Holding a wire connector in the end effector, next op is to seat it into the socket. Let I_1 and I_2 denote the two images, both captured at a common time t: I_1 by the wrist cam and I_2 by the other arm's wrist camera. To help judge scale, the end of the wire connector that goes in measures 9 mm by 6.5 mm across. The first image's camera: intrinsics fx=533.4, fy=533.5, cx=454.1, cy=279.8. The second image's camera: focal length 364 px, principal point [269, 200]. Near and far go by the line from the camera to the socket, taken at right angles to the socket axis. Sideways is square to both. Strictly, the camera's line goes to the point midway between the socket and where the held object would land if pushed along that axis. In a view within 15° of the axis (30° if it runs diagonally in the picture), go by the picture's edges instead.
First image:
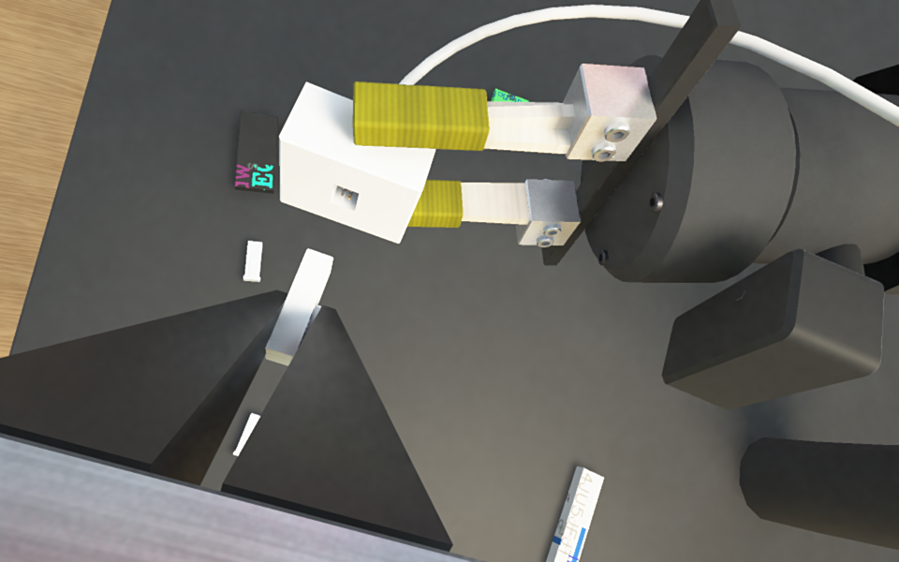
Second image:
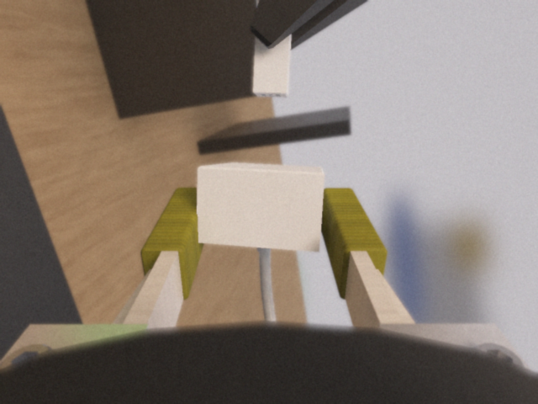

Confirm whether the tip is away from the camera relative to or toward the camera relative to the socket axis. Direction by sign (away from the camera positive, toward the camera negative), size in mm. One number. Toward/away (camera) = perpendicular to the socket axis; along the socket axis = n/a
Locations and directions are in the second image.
0.0

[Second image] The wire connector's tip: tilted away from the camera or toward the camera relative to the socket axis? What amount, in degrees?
0.0°

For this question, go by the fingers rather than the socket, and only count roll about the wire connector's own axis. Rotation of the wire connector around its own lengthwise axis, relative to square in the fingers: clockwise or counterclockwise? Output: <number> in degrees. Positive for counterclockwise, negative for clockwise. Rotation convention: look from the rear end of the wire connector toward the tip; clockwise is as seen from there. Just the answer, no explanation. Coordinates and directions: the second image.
0.0

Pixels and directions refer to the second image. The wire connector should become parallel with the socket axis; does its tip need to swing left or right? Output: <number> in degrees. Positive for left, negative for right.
0.0
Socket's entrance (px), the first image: [344, 197]
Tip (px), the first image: [319, 259]
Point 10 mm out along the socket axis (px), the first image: [332, 228]
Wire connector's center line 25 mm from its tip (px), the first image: [282, 351]
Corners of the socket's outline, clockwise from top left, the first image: [333, 183], [359, 193], [354, 211], [330, 202]
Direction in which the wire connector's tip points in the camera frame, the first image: [0.23, -0.87, 0.44]
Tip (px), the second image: [271, 95]
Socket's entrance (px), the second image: [267, 166]
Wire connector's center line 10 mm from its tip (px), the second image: [272, 57]
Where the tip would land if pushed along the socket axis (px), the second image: [267, 166]
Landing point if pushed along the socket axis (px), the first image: [344, 197]

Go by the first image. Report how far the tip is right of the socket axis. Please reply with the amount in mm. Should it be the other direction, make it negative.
0.0

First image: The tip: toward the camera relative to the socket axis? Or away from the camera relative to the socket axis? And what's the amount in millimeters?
0.0 mm
